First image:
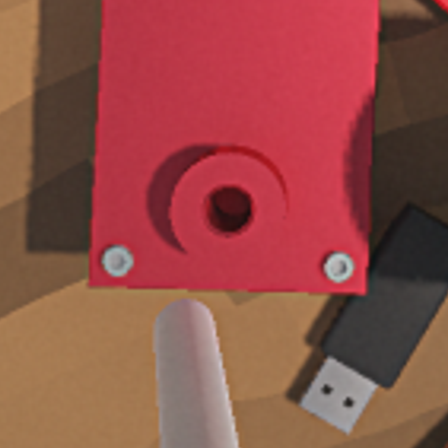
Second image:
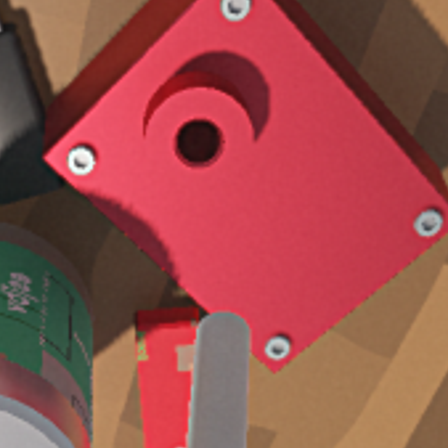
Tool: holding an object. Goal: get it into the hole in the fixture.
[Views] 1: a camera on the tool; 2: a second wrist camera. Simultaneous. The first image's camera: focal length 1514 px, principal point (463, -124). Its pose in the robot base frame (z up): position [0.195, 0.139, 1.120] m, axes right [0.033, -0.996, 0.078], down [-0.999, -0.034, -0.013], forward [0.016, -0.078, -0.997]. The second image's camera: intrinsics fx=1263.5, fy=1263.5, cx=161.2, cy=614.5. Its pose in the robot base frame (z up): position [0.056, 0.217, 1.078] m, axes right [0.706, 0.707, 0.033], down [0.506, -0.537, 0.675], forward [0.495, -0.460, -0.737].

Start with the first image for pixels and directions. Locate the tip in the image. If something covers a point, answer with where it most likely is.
(184, 329)
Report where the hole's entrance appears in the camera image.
(228, 210)
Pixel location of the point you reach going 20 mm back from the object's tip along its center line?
(190, 375)
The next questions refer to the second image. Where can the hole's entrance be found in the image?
(199, 143)
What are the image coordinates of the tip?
(223, 334)
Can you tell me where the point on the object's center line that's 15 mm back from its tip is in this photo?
(219, 397)
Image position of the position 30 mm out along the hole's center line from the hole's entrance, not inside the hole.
(208, 212)
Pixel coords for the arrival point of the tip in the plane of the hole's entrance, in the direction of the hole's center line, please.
(196, 138)
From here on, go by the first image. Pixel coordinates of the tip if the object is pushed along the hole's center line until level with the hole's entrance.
(226, 215)
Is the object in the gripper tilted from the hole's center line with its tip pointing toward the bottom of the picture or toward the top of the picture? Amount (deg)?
0.4 deg up
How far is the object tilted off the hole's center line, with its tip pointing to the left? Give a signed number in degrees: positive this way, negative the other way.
8.0
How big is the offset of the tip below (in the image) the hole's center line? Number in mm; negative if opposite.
0.9
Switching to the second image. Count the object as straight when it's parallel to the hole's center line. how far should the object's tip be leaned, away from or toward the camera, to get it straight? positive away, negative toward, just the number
+4.6°
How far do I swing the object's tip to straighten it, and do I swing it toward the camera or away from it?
4.6°, away from the camera
